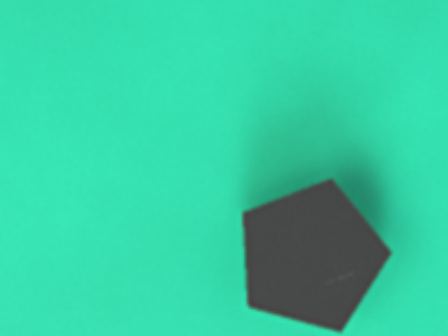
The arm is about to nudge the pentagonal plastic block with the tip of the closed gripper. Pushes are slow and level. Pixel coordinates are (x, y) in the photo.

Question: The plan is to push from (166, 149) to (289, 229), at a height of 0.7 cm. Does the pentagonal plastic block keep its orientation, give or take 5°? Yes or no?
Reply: Yes
